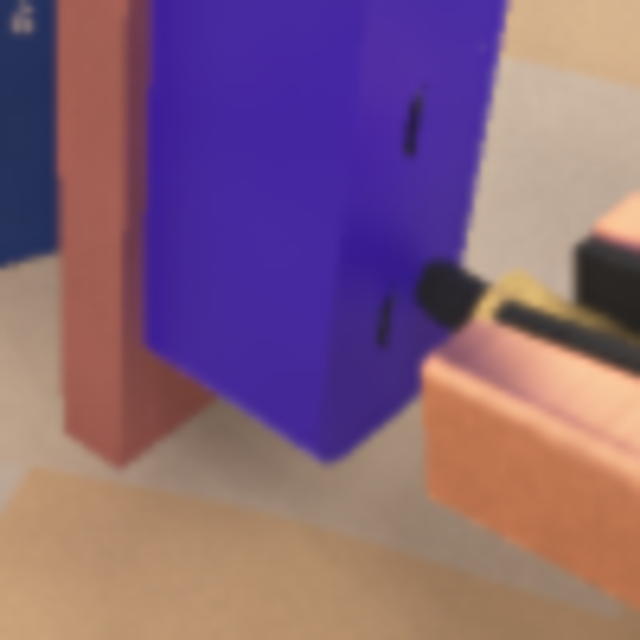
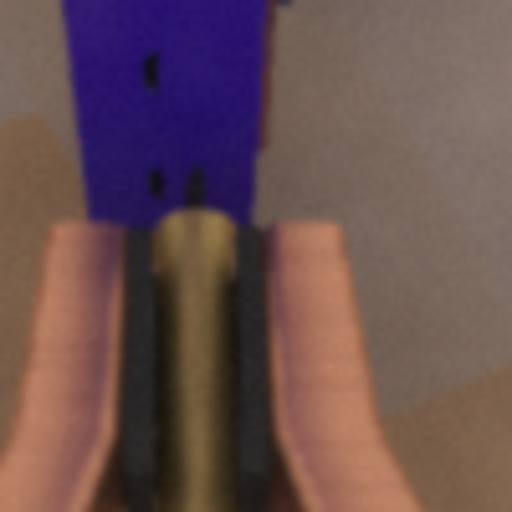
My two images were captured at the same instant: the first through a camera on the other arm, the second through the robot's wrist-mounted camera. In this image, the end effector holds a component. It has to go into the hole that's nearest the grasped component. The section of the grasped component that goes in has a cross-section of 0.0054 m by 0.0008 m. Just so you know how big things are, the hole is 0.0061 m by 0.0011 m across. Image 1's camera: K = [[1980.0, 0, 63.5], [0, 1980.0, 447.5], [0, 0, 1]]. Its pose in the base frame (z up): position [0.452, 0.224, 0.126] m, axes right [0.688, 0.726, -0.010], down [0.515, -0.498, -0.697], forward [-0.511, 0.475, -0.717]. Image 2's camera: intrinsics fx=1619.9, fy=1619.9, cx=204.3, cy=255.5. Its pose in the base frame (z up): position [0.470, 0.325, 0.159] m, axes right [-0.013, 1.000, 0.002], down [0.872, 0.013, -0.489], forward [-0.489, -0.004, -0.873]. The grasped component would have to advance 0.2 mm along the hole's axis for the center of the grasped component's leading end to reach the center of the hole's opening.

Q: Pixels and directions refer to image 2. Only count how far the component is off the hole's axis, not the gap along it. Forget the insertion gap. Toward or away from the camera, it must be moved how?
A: Away from the camera

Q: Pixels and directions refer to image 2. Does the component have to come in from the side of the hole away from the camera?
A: No

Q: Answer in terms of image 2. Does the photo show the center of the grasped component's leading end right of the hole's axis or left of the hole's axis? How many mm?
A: right, 4 mm

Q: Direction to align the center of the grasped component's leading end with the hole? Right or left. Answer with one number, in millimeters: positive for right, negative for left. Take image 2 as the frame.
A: -4

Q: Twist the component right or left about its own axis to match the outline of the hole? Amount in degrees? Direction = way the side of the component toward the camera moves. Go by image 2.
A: Hard to tell from this view: probably between 37.0 degrees left and 8.0 degrees left. I'd look again from closer, or from another side.
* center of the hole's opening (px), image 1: (384, 321)
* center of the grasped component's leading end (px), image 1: (419, 281)
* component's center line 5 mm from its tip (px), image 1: (471, 311)
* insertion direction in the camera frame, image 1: [-0.71, -0.50, 0.50]
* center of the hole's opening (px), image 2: (155, 182)
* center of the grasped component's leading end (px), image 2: (192, 173)
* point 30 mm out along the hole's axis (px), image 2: (154, 468)
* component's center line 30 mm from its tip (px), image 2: (196, 461)
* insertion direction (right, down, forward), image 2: [-0.01, -0.87, 0.49]
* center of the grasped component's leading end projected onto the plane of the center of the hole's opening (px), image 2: (192, 171)
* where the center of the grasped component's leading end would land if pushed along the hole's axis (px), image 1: (417, 280)

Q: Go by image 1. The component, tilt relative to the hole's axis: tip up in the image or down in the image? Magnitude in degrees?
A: up, 0.1 degrees
